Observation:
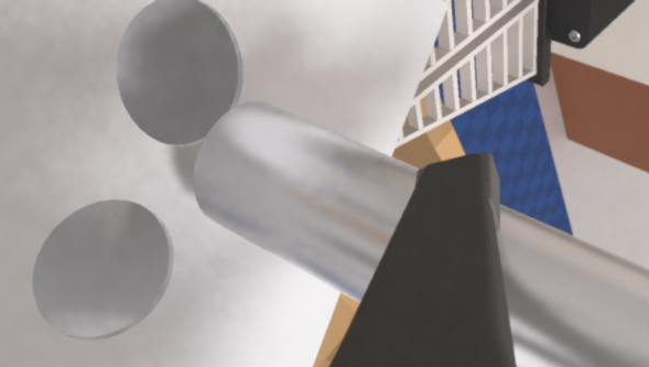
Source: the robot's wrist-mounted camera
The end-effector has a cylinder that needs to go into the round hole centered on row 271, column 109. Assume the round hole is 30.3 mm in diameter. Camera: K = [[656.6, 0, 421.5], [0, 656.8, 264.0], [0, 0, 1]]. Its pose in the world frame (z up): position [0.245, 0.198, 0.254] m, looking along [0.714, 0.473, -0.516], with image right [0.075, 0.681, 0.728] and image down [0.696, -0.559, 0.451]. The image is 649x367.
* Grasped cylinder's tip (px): [245, 164]
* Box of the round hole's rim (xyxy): [32, 199, 173, 340]
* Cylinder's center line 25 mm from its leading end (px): [335, 208]
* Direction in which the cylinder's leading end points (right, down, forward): [-0.82, -0.41, 0.39]
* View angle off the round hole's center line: 36°
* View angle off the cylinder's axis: 50°
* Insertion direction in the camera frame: [-0.80, -0.29, 0.52]
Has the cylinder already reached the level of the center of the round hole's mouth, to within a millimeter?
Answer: No
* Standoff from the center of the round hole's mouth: 0.012 m
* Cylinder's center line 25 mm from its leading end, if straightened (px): [330, 191]
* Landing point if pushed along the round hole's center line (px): [209, 153]
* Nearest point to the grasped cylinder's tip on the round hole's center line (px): [144, 289]
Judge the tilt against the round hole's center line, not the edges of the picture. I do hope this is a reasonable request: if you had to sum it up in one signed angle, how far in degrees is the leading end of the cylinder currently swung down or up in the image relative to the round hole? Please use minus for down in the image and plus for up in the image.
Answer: +6°
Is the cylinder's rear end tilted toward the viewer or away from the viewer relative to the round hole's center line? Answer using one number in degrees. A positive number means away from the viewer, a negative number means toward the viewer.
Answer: 9
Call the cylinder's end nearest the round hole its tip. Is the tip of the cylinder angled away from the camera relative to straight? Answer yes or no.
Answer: no
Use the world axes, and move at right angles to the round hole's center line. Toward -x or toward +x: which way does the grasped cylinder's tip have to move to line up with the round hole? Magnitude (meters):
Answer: 0.009 m +x
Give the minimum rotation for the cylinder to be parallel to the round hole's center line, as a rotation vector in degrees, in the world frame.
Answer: [0, -10, 1]
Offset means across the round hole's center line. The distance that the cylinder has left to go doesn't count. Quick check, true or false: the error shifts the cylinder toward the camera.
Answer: False
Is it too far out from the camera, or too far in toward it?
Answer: Too far out from the camera, 11 mm.
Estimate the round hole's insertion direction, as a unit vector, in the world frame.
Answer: [0.11, -0.14, -0.98]
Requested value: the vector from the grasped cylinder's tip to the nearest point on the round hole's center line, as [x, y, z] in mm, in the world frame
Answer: [8.8, -31.7, 5.5]
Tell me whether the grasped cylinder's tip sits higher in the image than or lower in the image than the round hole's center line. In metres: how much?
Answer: 0.032 m higher
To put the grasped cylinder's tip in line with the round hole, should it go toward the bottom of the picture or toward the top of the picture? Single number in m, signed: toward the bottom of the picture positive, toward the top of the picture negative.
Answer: 0.032
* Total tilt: 10°
